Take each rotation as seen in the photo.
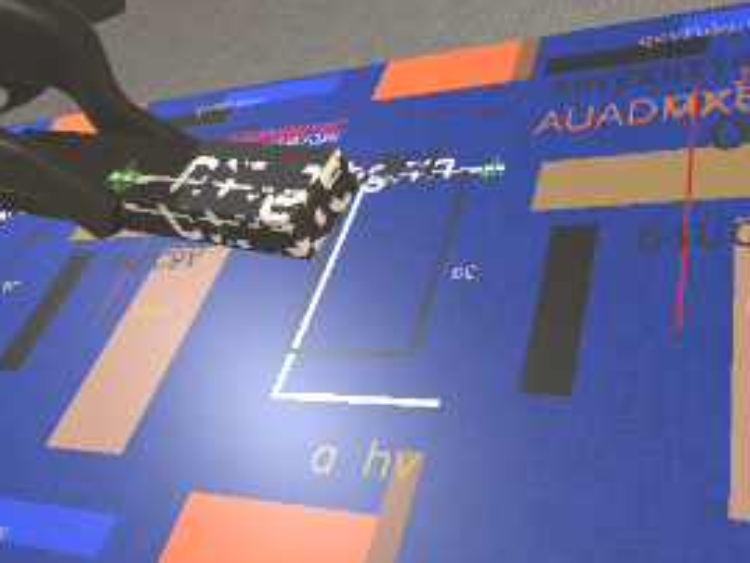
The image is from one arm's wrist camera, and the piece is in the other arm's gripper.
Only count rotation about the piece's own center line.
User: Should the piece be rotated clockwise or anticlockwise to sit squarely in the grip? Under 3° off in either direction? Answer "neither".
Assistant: Clockwise

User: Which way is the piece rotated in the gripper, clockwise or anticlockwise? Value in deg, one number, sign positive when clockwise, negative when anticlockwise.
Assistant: -19
